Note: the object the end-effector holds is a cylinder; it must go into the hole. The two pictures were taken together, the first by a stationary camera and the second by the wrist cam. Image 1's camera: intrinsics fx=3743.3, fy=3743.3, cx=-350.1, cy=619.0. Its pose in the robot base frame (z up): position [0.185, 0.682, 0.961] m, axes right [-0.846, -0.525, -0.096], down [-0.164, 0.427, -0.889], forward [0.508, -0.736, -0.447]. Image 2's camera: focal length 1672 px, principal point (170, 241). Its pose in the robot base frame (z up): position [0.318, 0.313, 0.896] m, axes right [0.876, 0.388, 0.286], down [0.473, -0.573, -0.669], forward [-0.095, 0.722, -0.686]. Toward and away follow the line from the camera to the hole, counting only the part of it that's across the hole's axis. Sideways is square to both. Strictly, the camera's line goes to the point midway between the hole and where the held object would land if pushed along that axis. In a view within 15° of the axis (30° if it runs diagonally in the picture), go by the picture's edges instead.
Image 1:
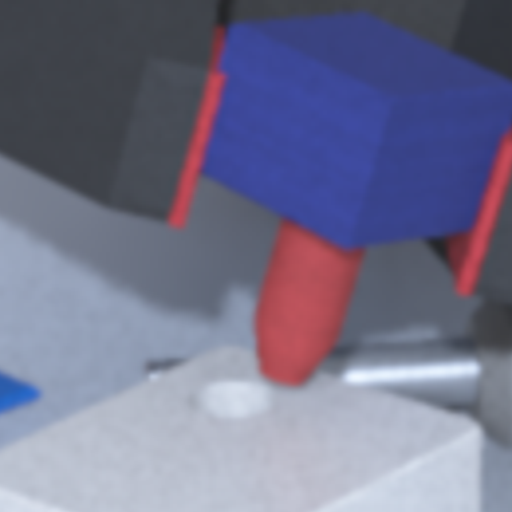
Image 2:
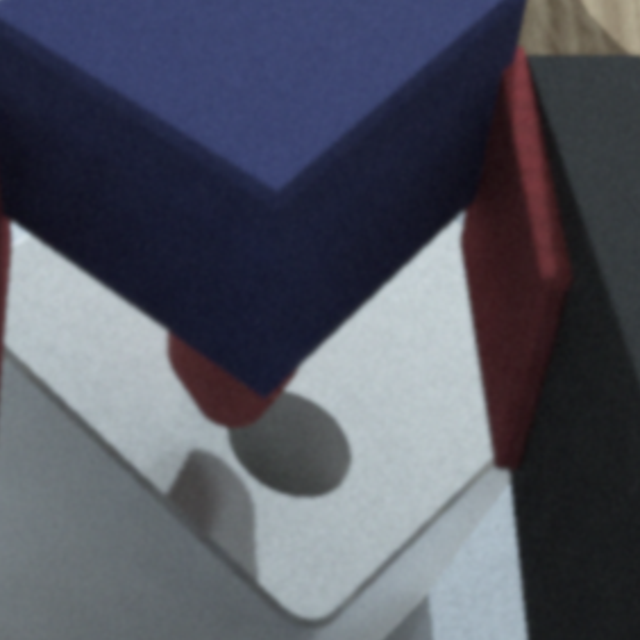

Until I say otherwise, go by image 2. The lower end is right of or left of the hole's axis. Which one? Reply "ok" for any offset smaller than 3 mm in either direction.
Left
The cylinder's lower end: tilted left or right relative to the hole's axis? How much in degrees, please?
Right, 14.2°
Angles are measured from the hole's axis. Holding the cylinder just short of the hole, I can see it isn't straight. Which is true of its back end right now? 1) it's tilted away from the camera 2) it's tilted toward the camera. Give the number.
2
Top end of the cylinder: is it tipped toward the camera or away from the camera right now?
toward
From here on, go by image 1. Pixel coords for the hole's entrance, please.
(232, 399)
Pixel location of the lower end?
(281, 374)
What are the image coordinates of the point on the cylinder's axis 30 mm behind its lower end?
(371, 73)
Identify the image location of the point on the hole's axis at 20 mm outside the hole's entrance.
(226, 199)
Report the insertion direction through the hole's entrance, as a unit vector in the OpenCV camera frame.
[0.10, 0.89, 0.45]
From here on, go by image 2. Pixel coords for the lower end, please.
(232, 398)
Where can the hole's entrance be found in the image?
(289, 442)
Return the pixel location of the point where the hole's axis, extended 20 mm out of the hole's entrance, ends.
(411, 229)
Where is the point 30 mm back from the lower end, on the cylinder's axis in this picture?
(249, 27)
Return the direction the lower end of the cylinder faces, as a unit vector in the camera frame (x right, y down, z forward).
[0.00, 0.67, 0.74]
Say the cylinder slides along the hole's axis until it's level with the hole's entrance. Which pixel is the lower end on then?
(219, 422)
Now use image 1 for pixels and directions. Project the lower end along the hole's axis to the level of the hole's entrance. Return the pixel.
(282, 399)
